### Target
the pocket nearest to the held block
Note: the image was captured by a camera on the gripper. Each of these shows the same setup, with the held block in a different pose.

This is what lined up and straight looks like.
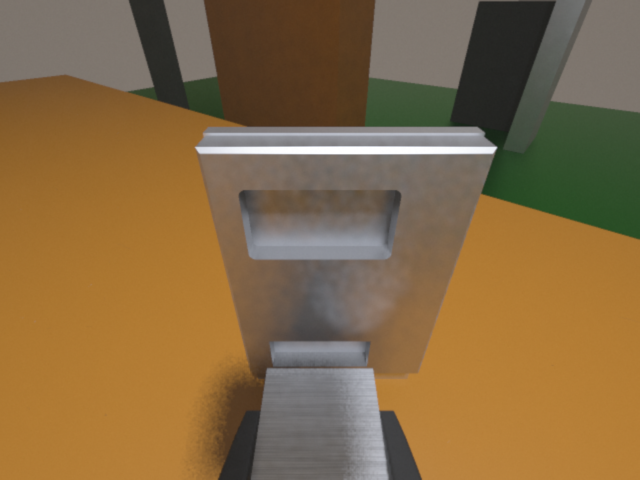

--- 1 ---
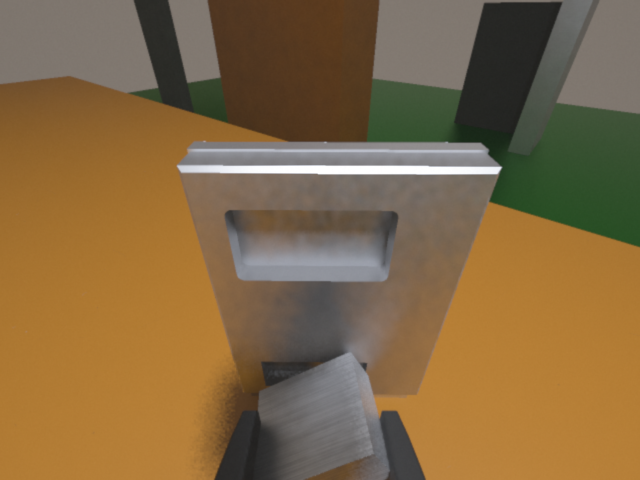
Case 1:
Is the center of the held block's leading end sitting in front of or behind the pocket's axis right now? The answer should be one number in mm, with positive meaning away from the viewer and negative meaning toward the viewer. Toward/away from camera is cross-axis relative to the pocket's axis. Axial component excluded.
0.0
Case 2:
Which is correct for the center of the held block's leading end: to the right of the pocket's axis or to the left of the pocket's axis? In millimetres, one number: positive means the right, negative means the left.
0.0
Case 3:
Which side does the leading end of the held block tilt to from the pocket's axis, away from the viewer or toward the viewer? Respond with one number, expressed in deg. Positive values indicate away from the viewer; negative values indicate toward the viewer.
6.2
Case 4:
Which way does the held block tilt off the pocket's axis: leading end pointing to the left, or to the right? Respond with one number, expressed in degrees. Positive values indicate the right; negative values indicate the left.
-6.3
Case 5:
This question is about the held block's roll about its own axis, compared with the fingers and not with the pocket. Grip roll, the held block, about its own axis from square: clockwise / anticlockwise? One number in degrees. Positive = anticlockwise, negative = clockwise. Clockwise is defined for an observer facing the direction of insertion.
27.8
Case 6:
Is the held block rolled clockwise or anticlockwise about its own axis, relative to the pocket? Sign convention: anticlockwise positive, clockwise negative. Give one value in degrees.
27.5
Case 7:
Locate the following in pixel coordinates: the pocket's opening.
(314, 374)
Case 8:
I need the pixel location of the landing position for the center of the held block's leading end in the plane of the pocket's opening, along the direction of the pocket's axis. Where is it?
(314, 374)
